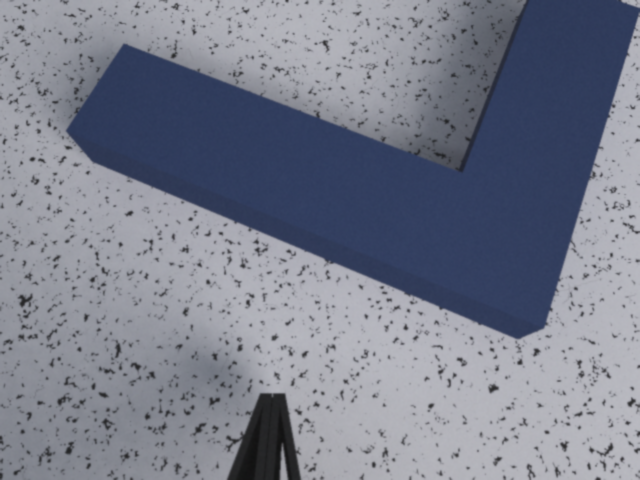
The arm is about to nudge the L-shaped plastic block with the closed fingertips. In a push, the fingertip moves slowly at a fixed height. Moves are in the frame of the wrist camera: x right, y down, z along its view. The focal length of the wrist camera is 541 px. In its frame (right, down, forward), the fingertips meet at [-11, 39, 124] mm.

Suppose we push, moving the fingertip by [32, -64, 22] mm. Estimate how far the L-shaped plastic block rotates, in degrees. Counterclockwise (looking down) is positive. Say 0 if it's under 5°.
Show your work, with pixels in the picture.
The push goes from [274, 411] to [398, 149].
In the picture, it goes mostly up.
The center of mass is at [398, 156].
The push's line passes through the center of mass.
Pushing up, through the center of mass, slides it with almost no turn.
Answer: 0

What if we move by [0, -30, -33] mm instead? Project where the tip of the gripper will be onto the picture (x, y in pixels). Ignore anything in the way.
[257, 296]

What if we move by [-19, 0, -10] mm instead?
[181, 427]
